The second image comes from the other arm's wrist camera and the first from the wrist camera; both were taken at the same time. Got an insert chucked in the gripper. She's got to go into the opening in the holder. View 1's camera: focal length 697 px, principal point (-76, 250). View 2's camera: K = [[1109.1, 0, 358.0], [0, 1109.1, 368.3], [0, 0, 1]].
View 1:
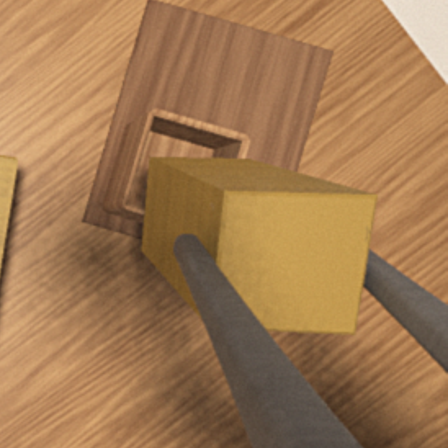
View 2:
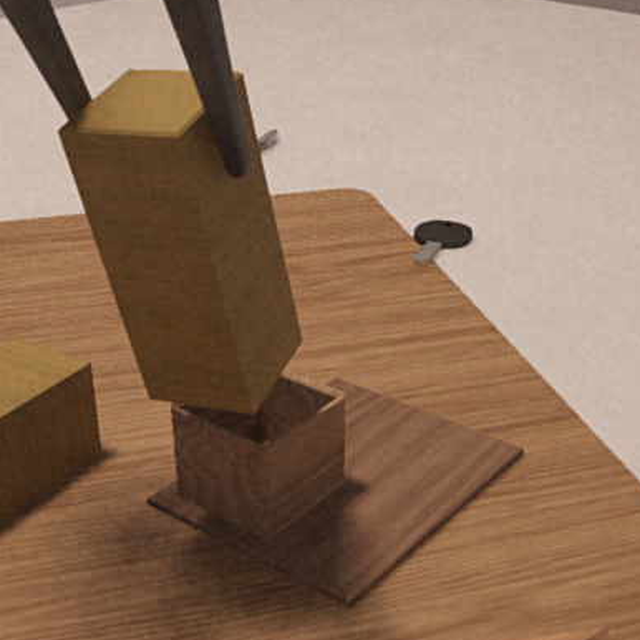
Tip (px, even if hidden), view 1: (193, 205)
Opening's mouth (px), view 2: (258, 400)
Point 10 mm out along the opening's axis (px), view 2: (257, 370)
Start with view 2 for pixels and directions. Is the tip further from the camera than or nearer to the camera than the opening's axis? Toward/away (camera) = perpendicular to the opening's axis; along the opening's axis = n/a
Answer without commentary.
Nearer
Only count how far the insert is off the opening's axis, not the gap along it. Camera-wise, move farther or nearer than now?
Farther
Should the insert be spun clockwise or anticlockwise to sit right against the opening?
clockwise
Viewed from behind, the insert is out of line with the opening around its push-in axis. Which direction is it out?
Counterclockwise
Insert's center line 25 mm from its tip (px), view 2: (207, 298)
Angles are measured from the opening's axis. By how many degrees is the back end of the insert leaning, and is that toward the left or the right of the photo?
10°, toward the left.
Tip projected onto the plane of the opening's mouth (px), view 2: (230, 419)
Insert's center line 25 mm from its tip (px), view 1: (216, 218)
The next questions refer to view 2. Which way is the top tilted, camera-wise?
Toward the camera.
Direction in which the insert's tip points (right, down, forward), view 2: [0.15, 0.78, 0.61]
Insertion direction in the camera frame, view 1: [0.01, -0.02, 1.00]
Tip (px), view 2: (228, 371)
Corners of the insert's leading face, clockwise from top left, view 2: (205, 333), (299, 344), (253, 414), (154, 399)
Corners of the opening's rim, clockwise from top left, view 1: (155, 115), (243, 140), (217, 229), (128, 203)
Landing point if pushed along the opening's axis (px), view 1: (177, 207)
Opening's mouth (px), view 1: (186, 172)
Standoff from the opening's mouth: 15.5 mm
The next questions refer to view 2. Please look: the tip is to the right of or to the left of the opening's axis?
Left
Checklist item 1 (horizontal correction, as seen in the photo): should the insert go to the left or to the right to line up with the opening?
Right
